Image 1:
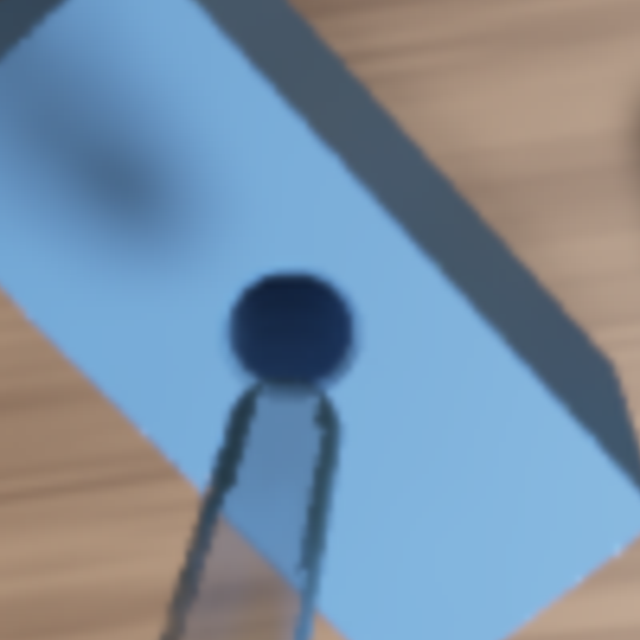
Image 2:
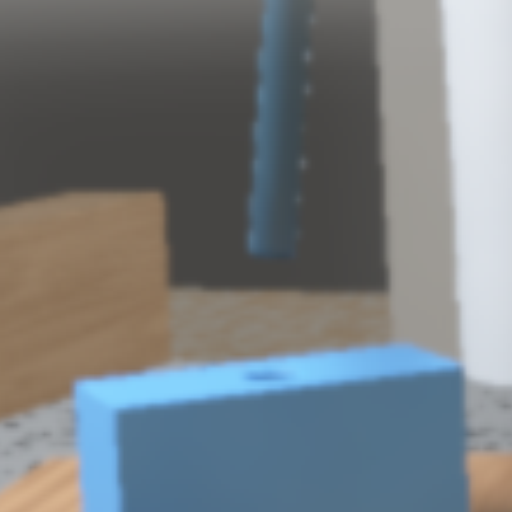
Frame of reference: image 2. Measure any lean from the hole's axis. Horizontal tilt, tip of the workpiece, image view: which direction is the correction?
Right
